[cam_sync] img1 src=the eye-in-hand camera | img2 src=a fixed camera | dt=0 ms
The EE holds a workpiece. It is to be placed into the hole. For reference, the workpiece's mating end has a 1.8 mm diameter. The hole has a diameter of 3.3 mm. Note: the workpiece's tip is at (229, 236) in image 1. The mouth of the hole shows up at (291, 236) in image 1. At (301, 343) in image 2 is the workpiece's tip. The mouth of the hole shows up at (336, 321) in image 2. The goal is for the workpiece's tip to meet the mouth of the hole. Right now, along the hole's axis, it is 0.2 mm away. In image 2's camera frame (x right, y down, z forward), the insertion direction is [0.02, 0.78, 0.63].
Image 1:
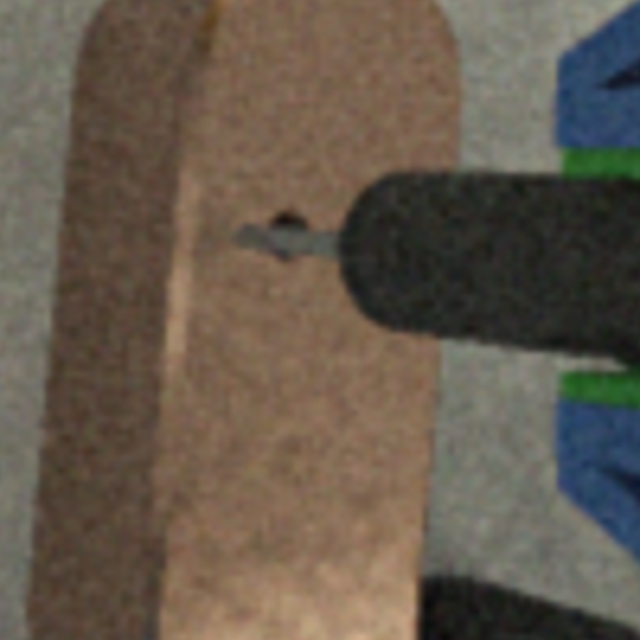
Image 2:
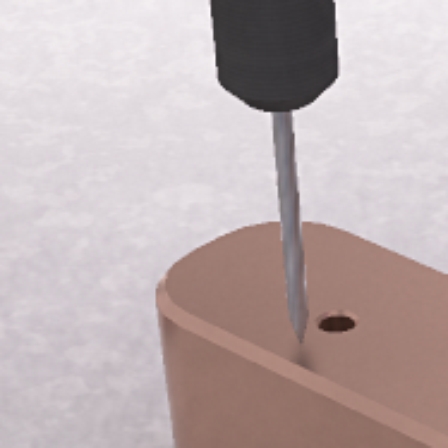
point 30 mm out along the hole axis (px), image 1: (507, 254)
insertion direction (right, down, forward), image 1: [-0.41, 0.00, 0.91]
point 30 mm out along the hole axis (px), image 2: (312, 11)
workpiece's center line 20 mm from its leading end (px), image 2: (284, 139)
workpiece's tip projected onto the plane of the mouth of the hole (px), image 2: (301, 344)
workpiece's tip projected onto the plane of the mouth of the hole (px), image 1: (228, 236)
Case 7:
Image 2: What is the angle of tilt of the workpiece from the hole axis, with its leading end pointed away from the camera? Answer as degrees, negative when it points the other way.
0
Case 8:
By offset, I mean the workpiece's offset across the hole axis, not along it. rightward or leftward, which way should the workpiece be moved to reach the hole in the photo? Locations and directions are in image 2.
rightward
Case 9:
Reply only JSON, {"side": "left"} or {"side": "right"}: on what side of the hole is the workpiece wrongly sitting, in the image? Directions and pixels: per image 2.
{"side": "left"}
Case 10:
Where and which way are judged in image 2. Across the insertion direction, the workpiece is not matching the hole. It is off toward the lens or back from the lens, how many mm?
Toward the lens, 4 mm.
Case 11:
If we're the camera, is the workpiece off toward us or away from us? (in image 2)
toward us
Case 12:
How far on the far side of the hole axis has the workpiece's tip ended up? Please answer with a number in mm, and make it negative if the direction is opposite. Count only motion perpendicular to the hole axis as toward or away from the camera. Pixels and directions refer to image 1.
-5
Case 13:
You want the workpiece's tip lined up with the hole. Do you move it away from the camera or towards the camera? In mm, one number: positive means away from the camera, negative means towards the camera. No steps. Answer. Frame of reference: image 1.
5
